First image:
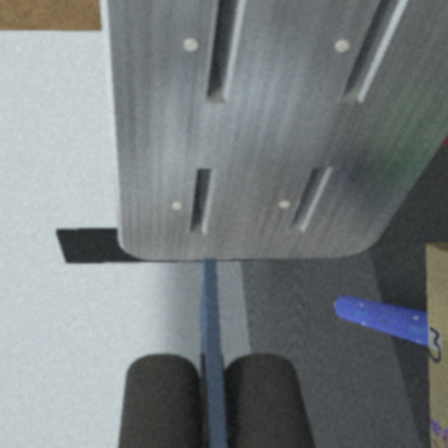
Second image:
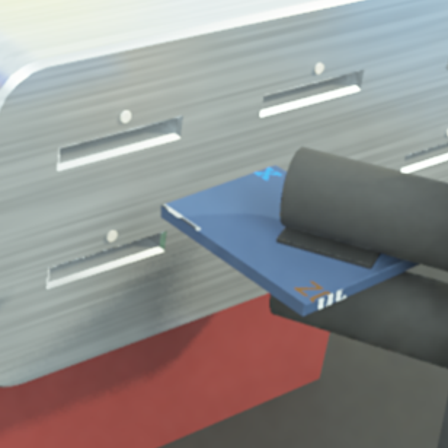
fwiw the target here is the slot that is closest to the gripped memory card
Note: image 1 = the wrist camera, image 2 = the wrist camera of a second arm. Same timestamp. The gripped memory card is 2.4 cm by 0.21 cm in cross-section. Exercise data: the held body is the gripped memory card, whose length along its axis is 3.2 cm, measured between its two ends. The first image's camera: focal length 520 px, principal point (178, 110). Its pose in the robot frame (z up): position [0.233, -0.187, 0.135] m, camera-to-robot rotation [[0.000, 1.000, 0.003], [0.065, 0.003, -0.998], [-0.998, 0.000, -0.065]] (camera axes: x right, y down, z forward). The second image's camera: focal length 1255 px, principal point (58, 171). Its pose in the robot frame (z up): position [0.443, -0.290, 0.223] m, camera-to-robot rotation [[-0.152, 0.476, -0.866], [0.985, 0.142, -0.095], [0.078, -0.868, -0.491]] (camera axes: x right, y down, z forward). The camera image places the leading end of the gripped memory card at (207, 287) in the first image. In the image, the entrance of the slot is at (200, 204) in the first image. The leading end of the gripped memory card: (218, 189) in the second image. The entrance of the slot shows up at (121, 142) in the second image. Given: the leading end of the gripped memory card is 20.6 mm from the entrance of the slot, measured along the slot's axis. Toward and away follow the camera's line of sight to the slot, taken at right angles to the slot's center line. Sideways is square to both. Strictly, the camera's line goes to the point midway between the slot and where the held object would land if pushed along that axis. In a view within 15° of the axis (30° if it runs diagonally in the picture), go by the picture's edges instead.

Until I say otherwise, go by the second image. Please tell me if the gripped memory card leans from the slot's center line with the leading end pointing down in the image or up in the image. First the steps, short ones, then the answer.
Leading end at (218, 189)
30 mm back along its center line: (355, 277)
If it were straight, that would be at (353, 285)
The difference has a component of 7.4 px up in the image
At about 6.99 px/mm, that's 7.4 / 6.99 = 1.1 mm
Its tail end leans asin(1.1 / 30) = 2° that way, so its leading end points down in the image
Answer: down
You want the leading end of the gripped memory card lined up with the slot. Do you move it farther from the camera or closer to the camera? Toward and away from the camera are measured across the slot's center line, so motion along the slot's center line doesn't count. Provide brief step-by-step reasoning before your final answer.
The second image: leading end at (218, 189), slot at (121, 142)
The first image: leading end at (207, 287), slot at (200, 204)
Let g be the gap along the axis, d the offset away from the second image's camera, and s the offset downward in the second image
s ≈ -2.9 mm
In the second image it looks 17.0 mm out along the axis: 0.73 g + 0.68 d + 0.01 s = 17.0
In the first image it looks 15.3 mm out along the axis: 0.85 g - 0.37 d + 0.38 s = 15.3
Solving: g = 20.6 mm, d = 2.9 mm
Answer: closer
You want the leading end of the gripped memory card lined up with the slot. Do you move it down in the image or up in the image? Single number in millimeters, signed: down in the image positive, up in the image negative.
+2.9
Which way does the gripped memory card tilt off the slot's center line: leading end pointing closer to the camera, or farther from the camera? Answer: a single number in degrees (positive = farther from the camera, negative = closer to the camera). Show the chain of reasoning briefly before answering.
If it were straight, the gripped memory card would be seen about 52° from end-on
It's seen about 51° from end-on
Its tail end leans 52 - 51 = 1° closer to the camera, so its leading end points farther from the camera
Answer: +1
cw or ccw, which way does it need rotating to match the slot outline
cw
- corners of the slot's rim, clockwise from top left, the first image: (197, 170), (212, 170), (202, 233), (189, 233)
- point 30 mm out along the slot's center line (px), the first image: (212, 347)
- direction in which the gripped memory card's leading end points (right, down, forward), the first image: [0.00, -0.73, 0.68]
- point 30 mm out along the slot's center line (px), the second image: (237, 226)
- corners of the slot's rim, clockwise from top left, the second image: (62, 150), (179, 119), (177, 135), (60, 166)
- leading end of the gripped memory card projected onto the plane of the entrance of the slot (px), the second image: (141, 135)
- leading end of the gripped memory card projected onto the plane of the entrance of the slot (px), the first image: (199, 194)
